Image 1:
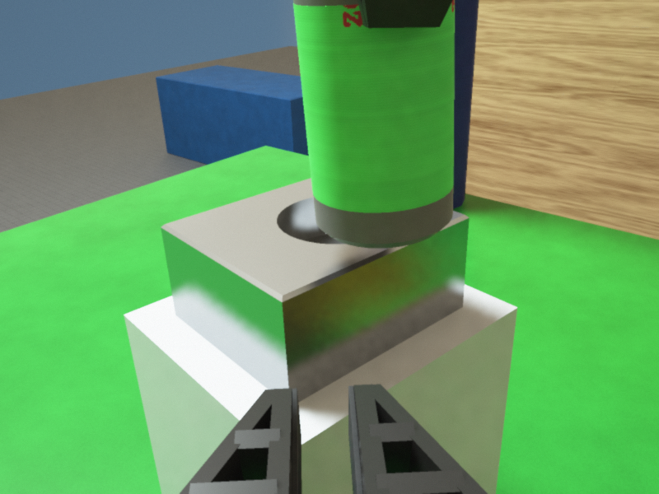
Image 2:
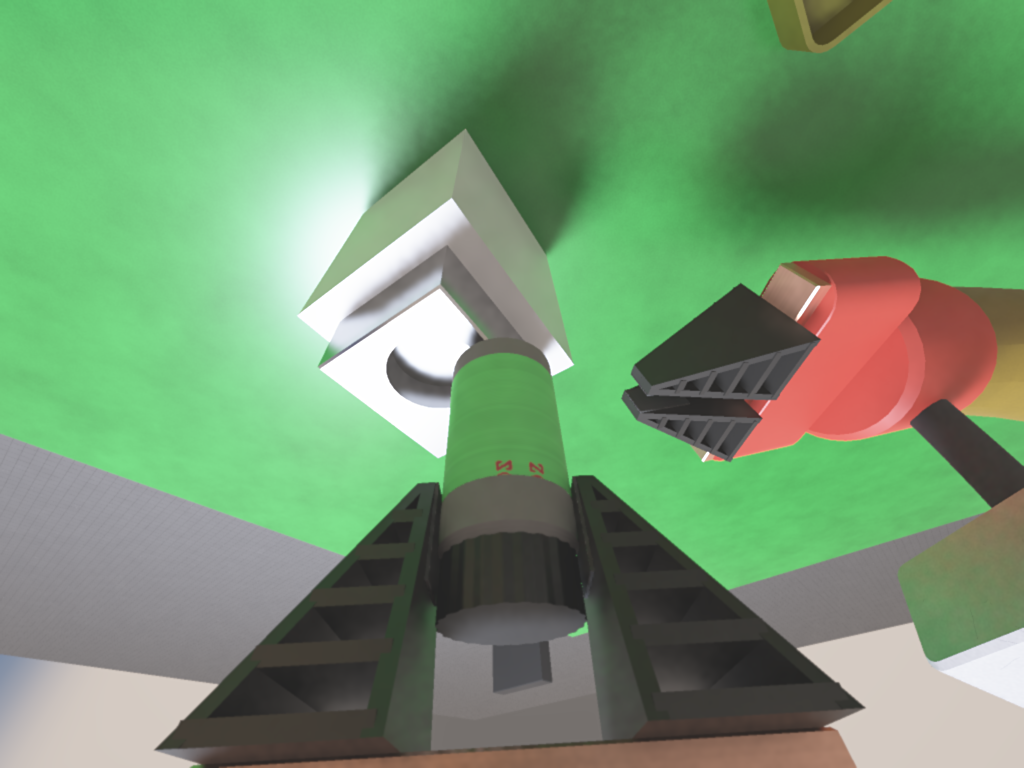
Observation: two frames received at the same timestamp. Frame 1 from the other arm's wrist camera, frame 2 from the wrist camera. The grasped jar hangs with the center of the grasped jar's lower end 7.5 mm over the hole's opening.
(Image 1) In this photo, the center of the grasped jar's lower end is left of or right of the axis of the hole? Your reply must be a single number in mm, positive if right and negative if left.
+10.5
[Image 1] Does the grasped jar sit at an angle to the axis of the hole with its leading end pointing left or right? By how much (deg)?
Right, 2.8 degrees
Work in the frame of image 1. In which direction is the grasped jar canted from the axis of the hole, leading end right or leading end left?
Right
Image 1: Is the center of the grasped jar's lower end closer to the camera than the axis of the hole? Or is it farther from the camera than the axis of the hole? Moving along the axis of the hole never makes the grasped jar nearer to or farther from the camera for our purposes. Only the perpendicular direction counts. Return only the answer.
Closer
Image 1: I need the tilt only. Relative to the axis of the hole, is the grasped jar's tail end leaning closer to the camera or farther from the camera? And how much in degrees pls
Closer, 0.4 degrees
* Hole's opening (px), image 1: (339, 216)
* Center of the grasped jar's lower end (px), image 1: (383, 222)
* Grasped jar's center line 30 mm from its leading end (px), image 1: (377, 85)
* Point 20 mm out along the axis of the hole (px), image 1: (337, 141)
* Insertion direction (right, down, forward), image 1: [0.03, 0.90, 0.44]
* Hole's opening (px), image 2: (435, 374)
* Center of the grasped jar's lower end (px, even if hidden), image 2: (502, 371)
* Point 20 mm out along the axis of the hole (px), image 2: (429, 418)
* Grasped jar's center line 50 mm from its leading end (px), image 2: (507, 524)
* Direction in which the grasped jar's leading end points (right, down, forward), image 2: [-0.04, -0.71, 0.70]
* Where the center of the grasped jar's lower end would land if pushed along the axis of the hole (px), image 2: (501, 356)
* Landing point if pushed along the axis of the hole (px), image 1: (383, 252)
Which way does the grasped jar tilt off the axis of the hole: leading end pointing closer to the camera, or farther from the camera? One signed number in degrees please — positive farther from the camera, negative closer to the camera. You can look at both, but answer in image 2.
-2.8
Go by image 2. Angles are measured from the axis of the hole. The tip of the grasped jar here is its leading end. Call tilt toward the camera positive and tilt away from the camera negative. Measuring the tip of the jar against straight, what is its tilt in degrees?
+2.8°
